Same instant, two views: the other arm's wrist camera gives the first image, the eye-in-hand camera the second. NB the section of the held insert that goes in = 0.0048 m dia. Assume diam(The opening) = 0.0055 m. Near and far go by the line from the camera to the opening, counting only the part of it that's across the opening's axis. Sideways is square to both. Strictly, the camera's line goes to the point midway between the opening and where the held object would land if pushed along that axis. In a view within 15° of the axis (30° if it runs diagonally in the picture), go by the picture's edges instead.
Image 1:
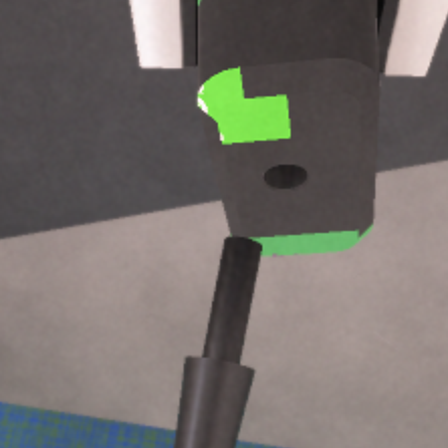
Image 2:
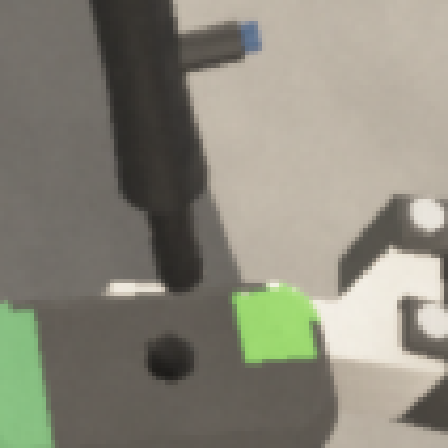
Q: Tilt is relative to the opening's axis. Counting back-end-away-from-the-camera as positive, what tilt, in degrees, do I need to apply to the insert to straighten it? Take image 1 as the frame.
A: -15 degrees

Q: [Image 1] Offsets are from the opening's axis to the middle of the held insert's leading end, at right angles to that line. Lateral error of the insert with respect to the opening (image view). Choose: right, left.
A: Left

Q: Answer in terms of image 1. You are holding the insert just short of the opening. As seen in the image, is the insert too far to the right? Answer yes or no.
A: No

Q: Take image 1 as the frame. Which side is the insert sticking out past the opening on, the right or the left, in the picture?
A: left

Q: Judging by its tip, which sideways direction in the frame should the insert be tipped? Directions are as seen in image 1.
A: Left

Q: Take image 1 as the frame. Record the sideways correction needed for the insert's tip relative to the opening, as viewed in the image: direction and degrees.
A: Left, 12°
